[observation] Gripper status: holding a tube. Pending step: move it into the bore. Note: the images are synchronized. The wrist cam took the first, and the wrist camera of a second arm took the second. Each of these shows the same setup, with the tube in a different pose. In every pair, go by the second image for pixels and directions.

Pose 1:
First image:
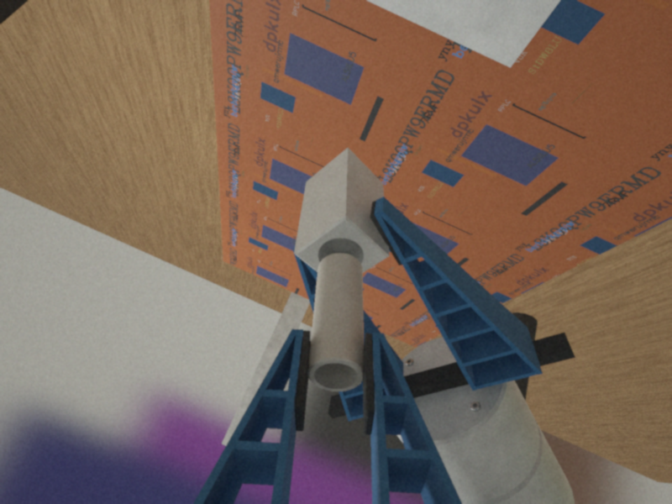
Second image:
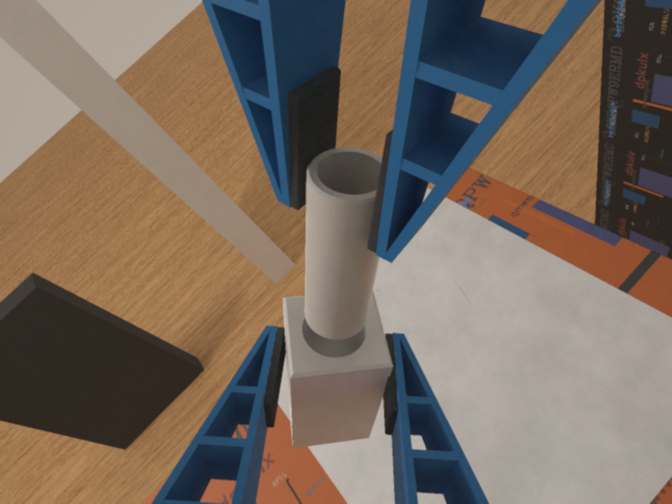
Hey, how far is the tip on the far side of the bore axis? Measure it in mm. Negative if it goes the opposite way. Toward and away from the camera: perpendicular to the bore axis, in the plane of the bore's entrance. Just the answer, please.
0.0
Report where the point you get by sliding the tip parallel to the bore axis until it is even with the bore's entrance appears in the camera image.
(334,328)
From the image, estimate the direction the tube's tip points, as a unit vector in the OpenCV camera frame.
[-0.05, 0.67, 0.74]
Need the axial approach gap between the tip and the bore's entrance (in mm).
8.5

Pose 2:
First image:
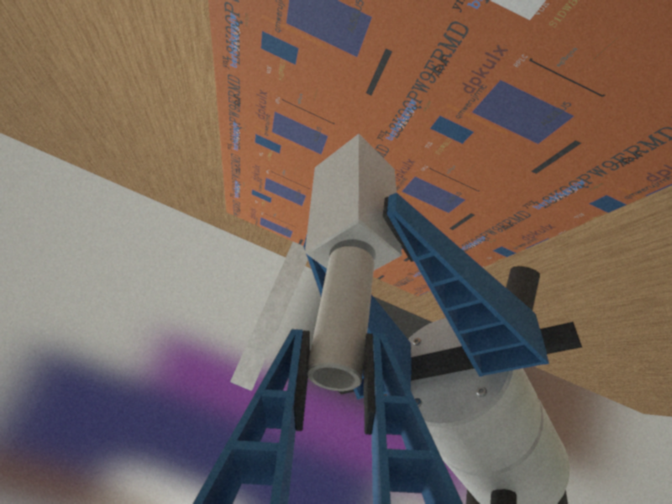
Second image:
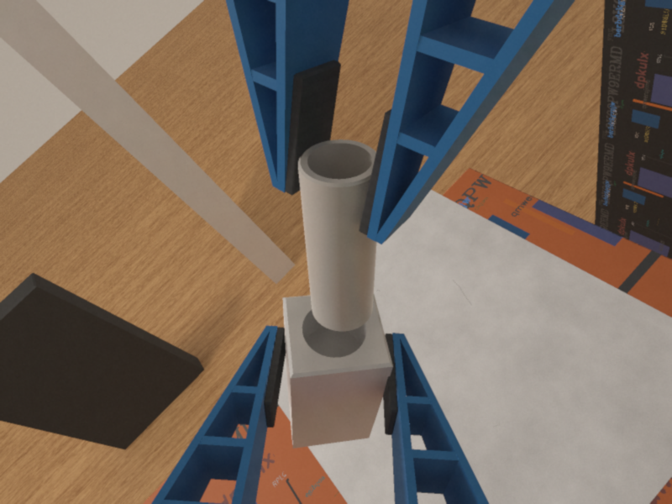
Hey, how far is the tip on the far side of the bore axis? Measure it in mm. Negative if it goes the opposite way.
3.5
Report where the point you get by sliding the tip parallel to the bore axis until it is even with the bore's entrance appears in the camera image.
(340,319)
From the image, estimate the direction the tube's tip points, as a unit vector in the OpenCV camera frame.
[0.03, 0.71, 0.70]
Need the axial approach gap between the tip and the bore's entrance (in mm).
6.8

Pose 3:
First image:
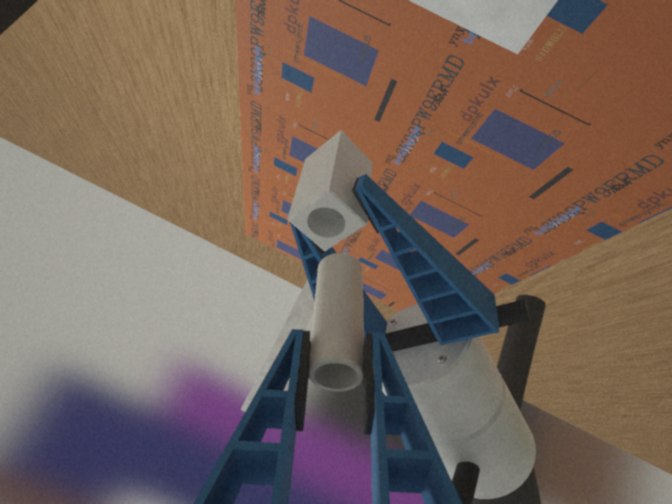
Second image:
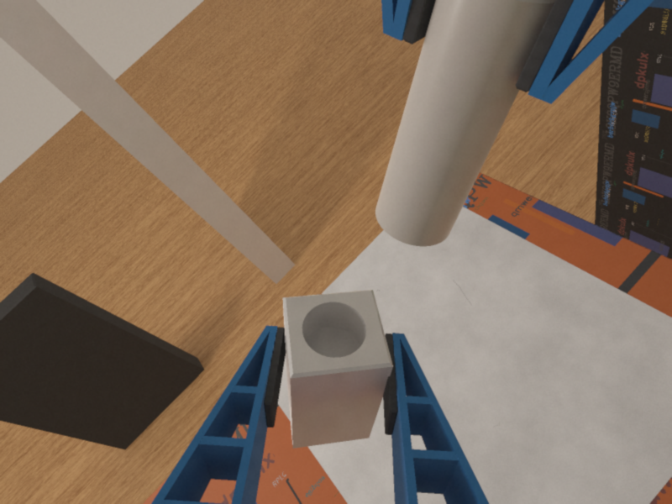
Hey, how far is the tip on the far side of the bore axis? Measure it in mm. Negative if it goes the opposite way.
6.1
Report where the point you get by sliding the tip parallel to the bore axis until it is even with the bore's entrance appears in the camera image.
(385,321)
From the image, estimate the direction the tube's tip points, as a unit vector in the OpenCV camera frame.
[-0.14, 0.66, 0.74]
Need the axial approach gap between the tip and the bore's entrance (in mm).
42.6
